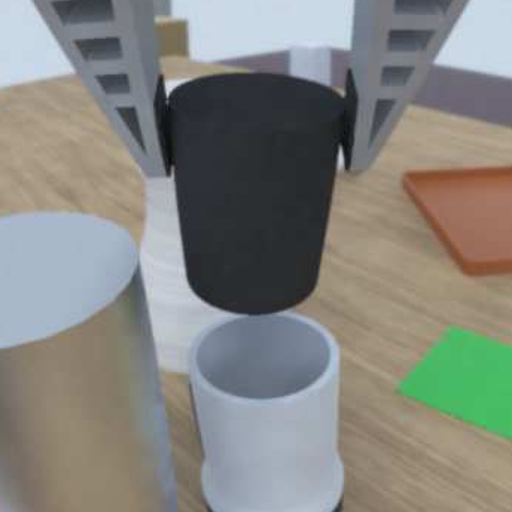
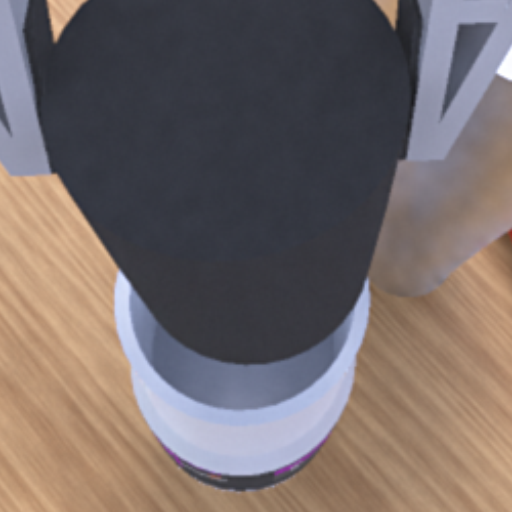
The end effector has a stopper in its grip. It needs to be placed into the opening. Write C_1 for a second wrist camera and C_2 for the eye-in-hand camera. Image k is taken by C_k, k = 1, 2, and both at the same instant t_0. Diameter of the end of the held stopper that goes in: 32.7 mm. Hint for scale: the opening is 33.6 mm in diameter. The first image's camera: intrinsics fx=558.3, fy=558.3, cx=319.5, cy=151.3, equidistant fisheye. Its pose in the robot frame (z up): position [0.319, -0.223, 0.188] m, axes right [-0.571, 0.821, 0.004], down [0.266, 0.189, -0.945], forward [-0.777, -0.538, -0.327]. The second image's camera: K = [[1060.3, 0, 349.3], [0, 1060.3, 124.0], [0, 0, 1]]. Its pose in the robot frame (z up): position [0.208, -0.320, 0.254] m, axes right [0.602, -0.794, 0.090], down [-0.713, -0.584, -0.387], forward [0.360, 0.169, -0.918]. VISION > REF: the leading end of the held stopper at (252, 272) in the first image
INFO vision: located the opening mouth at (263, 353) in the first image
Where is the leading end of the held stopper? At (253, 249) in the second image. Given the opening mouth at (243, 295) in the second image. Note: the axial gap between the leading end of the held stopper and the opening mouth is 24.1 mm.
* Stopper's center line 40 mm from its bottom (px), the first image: (256, 104)
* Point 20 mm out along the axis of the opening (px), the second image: (243, 258)
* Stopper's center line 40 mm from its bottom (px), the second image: (227, 95)
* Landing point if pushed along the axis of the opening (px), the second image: (252, 294)
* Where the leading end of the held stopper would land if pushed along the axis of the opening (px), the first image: (257, 353)
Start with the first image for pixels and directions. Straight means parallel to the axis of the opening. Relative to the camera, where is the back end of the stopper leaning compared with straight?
Toward the camera
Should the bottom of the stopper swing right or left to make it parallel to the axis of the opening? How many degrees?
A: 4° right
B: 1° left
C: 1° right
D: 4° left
A
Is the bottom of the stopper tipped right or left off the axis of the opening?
Left
